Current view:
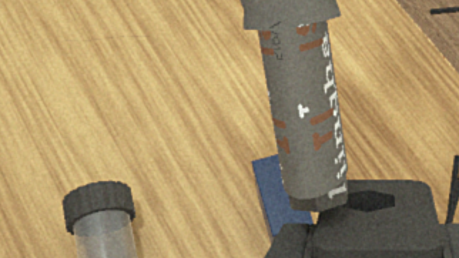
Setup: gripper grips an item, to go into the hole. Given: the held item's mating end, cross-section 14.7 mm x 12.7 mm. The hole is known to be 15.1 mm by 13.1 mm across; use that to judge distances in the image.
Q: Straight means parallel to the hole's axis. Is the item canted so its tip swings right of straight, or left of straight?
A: Right

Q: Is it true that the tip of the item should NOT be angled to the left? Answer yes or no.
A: no

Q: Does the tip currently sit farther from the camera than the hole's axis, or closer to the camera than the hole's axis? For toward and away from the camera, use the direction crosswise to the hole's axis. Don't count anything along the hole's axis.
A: closer

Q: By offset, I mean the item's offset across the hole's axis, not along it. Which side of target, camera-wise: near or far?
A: Near.

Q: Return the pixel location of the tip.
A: [320, 200]

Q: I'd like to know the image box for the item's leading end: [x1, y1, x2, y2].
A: [292, 190, 346, 212]

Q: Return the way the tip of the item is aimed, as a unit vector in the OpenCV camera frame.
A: [0.12, 0.97, 0.22]

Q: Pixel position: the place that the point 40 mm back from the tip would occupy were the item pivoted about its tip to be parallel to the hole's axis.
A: [316, 25]

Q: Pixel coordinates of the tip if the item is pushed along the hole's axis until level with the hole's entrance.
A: [320, 211]
